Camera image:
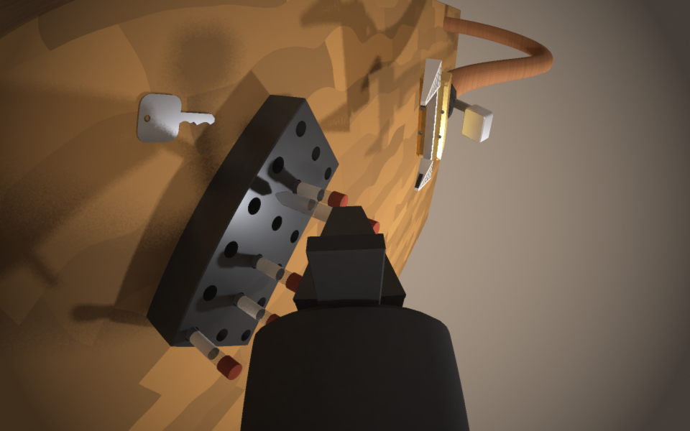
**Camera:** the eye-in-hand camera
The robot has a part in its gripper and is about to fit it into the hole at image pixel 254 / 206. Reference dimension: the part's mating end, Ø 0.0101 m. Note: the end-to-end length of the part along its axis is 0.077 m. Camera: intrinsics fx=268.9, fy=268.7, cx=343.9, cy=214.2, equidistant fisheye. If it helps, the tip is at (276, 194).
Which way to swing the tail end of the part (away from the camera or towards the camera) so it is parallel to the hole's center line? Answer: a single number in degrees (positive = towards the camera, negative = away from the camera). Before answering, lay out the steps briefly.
If it were straight, the part would be seen about 53° from end-on
It's seen about 49° from end-on
Its tail end leans 53 - 49 = 4° towards the camera, so its tip points away from the camera
So: -4
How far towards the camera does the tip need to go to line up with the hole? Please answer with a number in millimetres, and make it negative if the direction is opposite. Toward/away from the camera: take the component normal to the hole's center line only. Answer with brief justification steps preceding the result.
Tip at (276, 194), hole at (254, 206)
Gap along the axis ≈ 3.1 mm
Pushed straight in, it lands at (272, 193)
Its miss has a component of 12.3 px away from the camera
Scale that way ≈ 0.92 px/mm
Offset = 12.3 / 0.92 = 13.4 mm
So: 13.4
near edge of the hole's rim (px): (248, 204)
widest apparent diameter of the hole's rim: 18 px
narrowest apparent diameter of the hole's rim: 12 px
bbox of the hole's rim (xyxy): [247, 197, 260, 214]
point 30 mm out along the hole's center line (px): (288, 221)
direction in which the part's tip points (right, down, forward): [-0.84, -0.31, 0.43]
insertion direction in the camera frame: [-0.87, -0.32, 0.38]
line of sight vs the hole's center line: 49°
